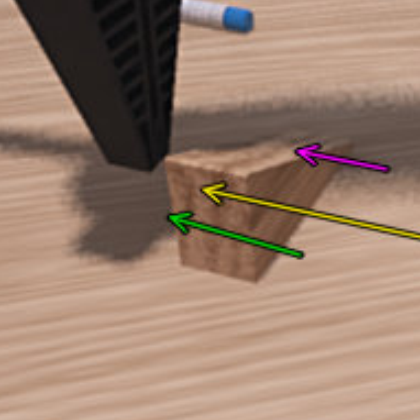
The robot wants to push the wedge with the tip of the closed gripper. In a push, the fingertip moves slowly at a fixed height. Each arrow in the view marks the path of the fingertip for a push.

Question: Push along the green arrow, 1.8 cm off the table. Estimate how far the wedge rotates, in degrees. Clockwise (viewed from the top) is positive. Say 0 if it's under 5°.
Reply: 43
